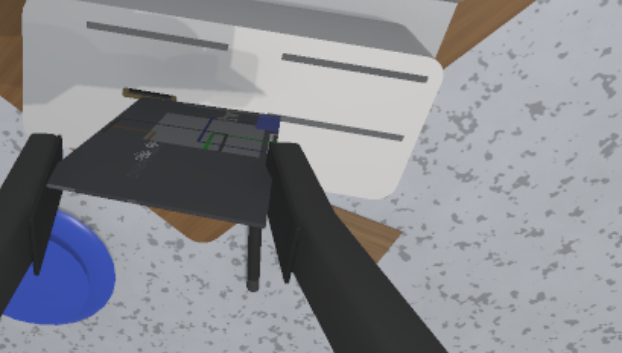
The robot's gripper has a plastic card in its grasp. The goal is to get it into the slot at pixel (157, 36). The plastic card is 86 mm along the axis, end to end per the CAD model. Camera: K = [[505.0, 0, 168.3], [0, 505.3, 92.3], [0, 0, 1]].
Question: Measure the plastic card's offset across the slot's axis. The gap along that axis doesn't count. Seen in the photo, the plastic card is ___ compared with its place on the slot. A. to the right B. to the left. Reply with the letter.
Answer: A
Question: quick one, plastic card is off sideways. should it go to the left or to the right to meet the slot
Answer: to the left
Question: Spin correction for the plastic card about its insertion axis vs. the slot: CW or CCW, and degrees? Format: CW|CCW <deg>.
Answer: CW 5
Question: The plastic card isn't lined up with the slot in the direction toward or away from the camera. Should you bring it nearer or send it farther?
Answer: Nearer
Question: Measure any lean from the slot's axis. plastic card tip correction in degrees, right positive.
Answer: -10
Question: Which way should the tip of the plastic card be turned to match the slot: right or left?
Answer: Left
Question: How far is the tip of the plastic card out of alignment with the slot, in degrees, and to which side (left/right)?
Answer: 10 degrees, right
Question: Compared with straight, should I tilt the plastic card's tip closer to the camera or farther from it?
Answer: Closer to the camera.
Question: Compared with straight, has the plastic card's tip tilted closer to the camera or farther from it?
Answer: Farther from the camera.
